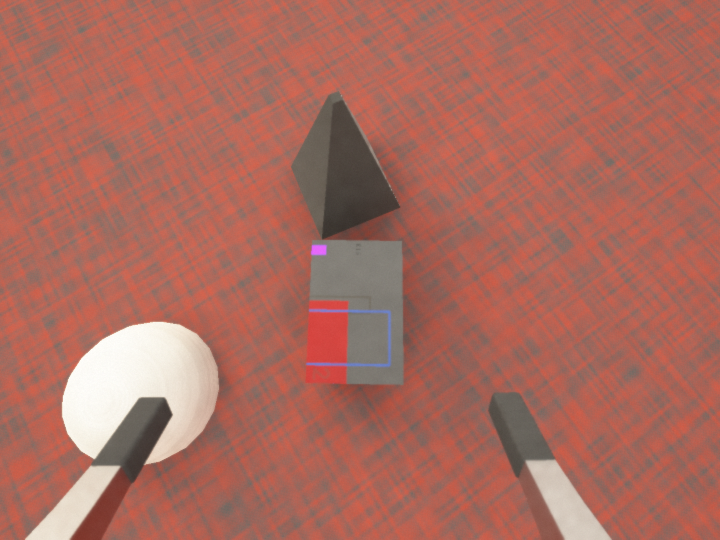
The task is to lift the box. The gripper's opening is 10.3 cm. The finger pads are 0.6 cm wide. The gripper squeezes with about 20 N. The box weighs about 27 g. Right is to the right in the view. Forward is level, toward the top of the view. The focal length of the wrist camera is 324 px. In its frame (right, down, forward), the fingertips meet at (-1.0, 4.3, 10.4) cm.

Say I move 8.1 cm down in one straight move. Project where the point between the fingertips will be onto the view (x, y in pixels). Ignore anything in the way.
(343, 374)

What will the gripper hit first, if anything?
The table

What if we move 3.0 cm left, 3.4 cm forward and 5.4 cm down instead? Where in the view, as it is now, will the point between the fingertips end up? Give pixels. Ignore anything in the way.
(283, 311)

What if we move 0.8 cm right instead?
(355, 403)
